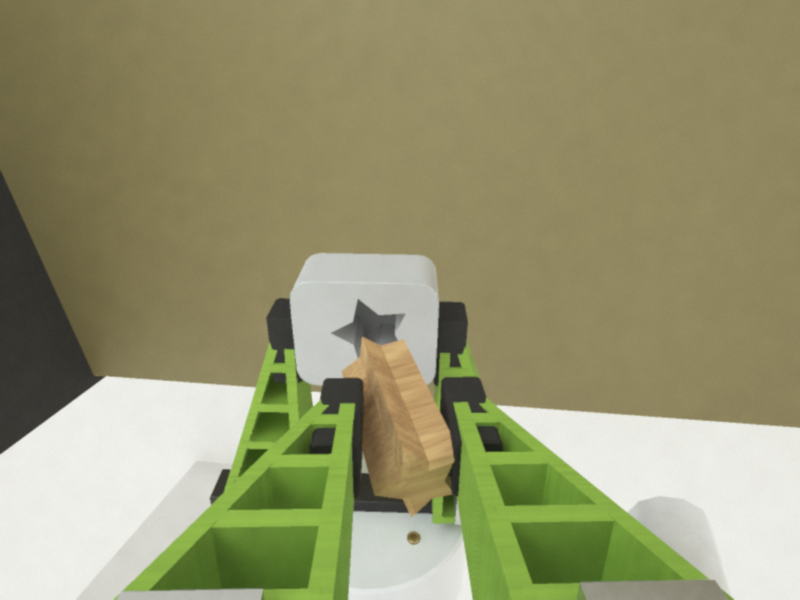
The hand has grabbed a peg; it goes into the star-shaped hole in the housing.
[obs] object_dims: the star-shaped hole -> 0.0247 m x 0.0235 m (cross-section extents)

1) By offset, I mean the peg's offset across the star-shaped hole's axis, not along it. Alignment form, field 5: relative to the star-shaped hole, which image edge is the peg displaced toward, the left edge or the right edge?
Right edge
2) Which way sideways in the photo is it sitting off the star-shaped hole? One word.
right
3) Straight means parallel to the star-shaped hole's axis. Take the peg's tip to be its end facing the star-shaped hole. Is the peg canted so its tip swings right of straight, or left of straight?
Left
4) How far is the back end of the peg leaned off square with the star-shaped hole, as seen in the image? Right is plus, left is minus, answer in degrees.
16°
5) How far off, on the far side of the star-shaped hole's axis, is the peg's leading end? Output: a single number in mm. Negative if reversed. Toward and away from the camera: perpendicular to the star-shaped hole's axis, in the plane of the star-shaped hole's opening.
0.2
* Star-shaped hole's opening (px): (371, 334)
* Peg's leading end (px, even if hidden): (376, 360)
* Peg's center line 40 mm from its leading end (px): (415, 463)
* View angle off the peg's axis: 37 degrees
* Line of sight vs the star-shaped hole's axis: 32 degrees
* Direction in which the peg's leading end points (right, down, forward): [-0.25, -0.45, 0.86]
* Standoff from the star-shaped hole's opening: 13.5 mm
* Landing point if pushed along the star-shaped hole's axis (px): (379, 335)
